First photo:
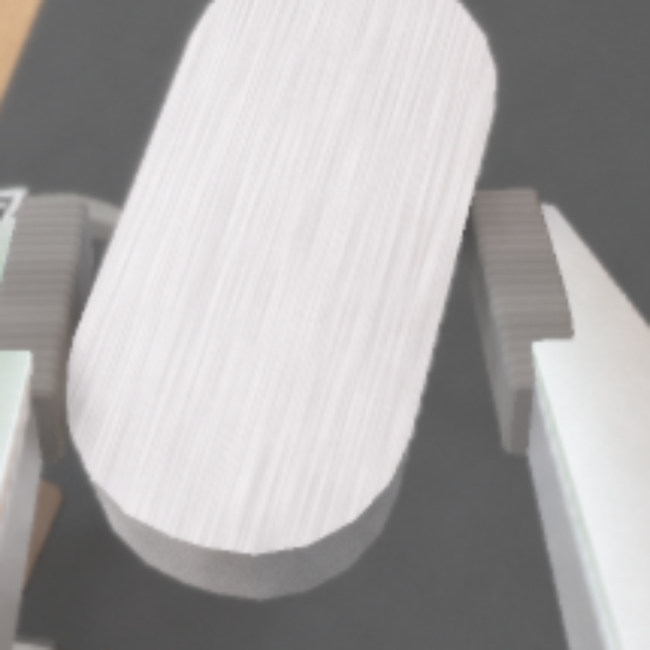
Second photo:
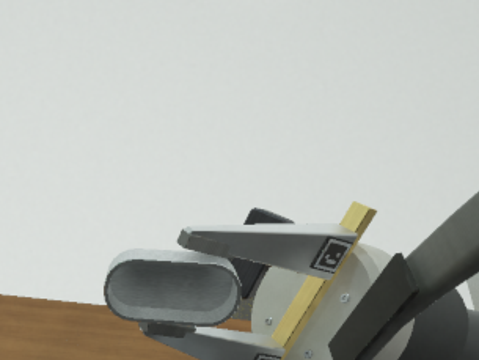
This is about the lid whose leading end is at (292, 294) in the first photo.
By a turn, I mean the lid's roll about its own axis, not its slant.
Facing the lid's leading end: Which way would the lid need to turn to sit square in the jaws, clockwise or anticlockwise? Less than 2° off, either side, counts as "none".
clockwise

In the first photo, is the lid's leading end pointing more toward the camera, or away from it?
away

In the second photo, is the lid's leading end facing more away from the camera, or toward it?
toward

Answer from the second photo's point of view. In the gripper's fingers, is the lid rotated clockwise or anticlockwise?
anticlockwise
